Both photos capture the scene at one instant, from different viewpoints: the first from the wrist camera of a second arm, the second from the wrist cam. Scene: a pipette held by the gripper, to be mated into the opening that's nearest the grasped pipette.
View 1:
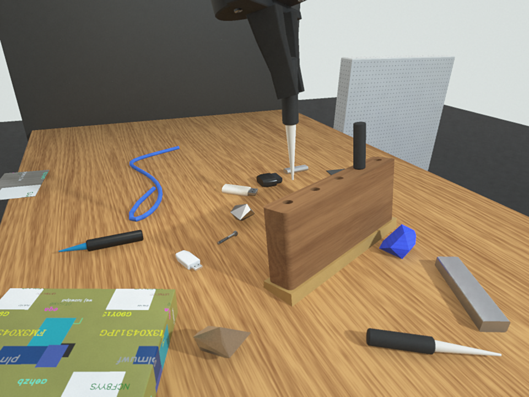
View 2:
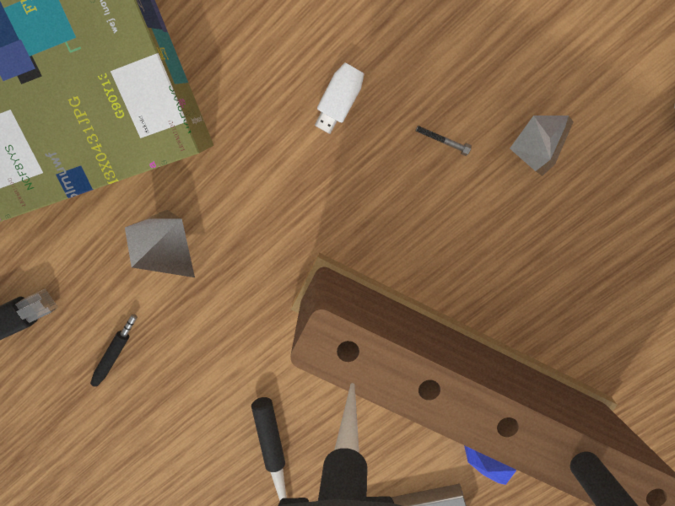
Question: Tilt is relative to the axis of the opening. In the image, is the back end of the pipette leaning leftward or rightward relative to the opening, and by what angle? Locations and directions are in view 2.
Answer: Leftward, 5°
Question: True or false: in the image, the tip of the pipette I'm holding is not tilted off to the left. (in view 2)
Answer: True
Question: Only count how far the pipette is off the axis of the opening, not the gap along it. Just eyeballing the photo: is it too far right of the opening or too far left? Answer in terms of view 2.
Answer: It's too far right.
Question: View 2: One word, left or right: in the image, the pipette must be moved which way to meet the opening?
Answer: left
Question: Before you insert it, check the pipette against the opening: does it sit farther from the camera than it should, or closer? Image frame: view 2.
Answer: Farther
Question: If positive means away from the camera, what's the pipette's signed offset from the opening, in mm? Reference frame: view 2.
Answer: +5 mm
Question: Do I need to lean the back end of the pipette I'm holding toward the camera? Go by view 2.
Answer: Yes.
